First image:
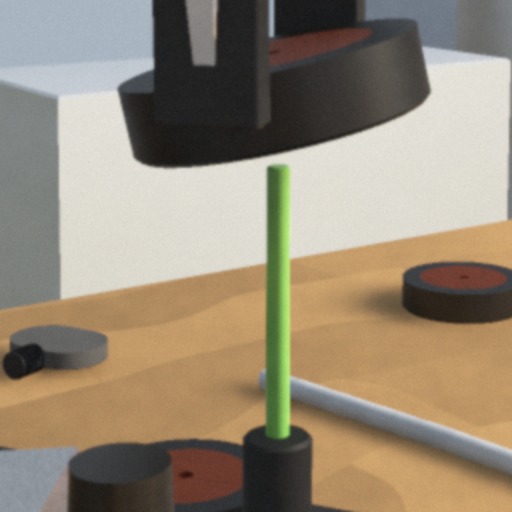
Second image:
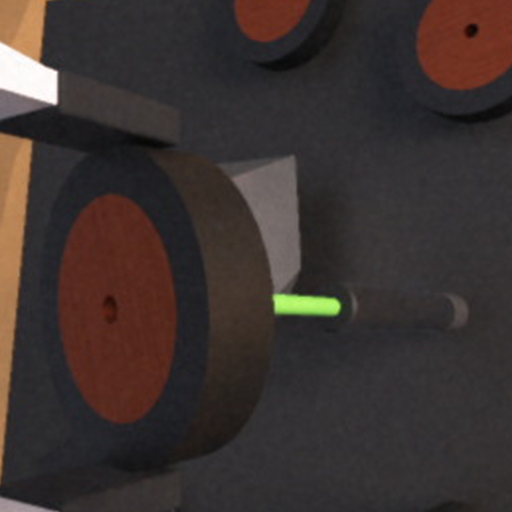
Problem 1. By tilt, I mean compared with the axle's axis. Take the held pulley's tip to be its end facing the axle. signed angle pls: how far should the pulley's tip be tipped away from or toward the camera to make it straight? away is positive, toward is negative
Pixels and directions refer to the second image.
+12°
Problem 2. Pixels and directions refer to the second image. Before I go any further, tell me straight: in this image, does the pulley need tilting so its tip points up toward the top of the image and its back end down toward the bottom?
No
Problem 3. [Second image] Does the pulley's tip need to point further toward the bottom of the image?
Yes
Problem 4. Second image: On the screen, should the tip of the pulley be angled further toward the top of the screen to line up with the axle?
No
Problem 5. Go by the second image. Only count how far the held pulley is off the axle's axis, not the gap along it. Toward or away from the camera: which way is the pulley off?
Toward the camera
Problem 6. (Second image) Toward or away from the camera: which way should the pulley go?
Away from the camera
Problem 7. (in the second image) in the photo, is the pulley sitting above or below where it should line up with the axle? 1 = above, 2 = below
2
